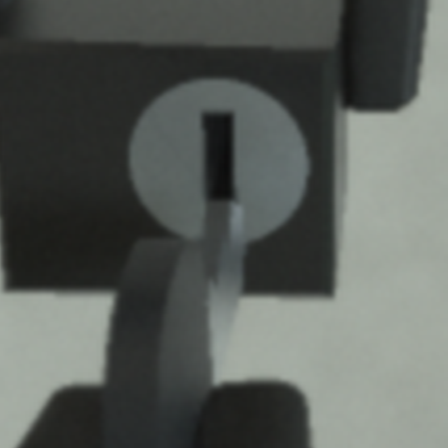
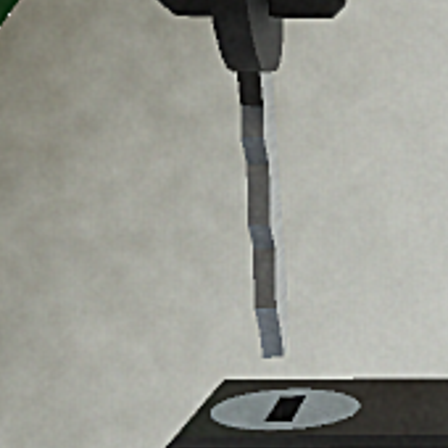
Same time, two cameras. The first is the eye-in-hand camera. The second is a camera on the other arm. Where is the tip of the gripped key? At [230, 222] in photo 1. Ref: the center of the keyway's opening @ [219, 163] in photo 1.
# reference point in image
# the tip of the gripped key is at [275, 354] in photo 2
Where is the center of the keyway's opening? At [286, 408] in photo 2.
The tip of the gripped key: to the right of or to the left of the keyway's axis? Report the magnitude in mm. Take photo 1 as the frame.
2.2 mm right

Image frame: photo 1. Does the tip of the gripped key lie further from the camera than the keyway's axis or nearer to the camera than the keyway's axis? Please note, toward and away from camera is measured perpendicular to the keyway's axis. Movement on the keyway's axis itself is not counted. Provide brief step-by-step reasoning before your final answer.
Photo 1: tip at [230, 222], keyway at [219, 163]
Photo 2: tip at [275, 354], keyway at [286, 408]
Let g be the gap along the axis, d the offset away from photo 1's camera, and s the offset to the right in photo 1
s ≈ 2.2 mm
In photo 1 it looks 4.4 mm out along the axis: 0.35 g + 0.94 d - 0.02 s = 4.4
In photo 2 it looks 5.6 mm out along the axis: 0.96 g + 0.25 d + 0.12 s = 5.6
Solving: g = 4.8 mm, d = 2.9 mm
Answer: further

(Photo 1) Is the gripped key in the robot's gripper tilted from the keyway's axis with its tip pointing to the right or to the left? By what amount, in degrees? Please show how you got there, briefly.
Tip at [230, 222]
30 mm back along its center line: [185, 380]
If it were straight, that would be at [188, 383]
The difference has a component of 3.2 px to the left
At about 15.03 px/mm, that's 3.2 / 15.03 = 0.2 mm
Its rear end leans asin(0.2 / 30) = 0° that way
Answer: 0°

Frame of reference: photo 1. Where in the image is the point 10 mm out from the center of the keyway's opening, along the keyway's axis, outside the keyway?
[206, 206]

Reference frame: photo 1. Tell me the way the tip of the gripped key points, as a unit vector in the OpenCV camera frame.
[-0.08, -0.40, 0.91]

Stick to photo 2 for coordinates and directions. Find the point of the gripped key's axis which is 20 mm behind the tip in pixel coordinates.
[260, 153]

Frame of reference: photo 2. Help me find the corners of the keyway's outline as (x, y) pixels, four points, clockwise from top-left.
[280, 396], [306, 396], [291, 421], [264, 422]

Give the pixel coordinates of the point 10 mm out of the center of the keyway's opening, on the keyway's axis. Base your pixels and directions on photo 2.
[278, 311]

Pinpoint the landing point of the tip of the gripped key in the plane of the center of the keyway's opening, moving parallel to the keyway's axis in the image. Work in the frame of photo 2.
[278, 399]

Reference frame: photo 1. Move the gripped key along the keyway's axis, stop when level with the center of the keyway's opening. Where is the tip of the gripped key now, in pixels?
[235, 201]

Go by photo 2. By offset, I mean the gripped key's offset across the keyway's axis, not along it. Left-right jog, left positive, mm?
-0.7 mm
